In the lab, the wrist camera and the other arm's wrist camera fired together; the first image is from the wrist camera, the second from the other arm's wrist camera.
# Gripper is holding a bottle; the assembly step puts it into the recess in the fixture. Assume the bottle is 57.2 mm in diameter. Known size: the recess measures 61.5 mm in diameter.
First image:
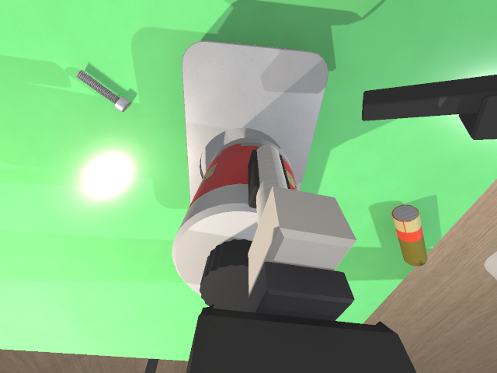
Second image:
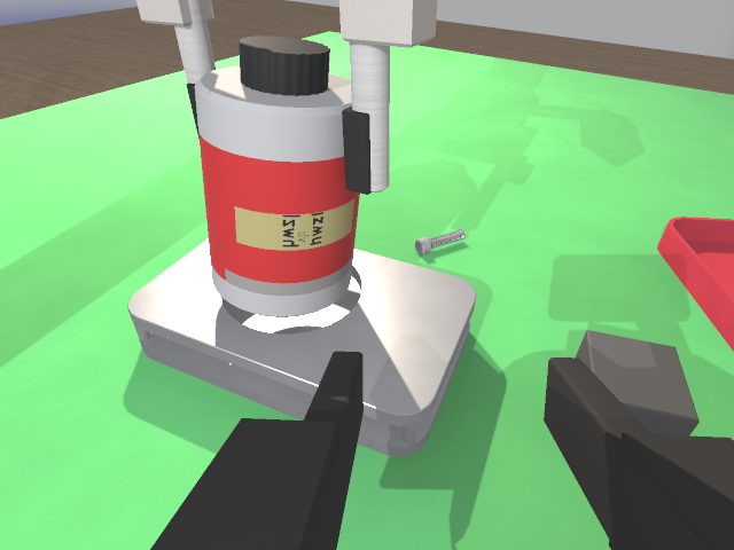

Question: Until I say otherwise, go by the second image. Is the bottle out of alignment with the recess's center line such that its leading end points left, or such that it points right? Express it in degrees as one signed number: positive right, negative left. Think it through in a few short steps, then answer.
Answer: Leading end at [283, 277]
50 mm back along its center line: [284, 165]
If it were straight, that would be at [272, 167]
The difference has a component of 12.3 px right
At about 2.78 px/mm, that's 12.3 / 2.78 = 4.4 mm
Its tail end leans asin(4.4 / 50) = 5° that way, so its leading end points left
Answer: -5

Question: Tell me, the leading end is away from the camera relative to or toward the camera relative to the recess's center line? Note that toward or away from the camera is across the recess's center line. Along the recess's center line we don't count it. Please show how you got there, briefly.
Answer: The second image: leading end at [283, 277], recess at [292, 285]
The first image: leading end at [250, 176], recess at [242, 169]
Let g be the gap along the axis, d the offset away from the second image's camera, and s the offset to the right in the second image
s ≈ -3.7 mm
In the second image it looks 3.8 mm out along the axis: 0.79 g + 0.62 d + 0.01 s = 3.8
In the first image it looks 5.2 mm across the axis (right is positive): -0.87 d - 0.5 s = 5.2
Solving: g = 7.9 mm, d = -3.9 mm
Answer: toward

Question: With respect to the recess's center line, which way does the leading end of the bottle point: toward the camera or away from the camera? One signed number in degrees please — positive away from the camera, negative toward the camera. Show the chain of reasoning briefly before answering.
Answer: If it were straight, the bottle would be seen about 53° from end-on
It's seen about 55° from end-on
Its tail end leans 55 - 53 = 2° away from the camera, so its leading end points toward the camera
Answer: -2
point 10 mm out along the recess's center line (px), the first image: [242, 176]
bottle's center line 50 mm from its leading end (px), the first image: [246, 221]
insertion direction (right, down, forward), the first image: [-0.03, -0.54, 0.84]
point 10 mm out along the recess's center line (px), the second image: [291, 267]
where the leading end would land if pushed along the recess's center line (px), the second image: [284, 291]
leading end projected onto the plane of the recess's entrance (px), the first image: [250, 171]
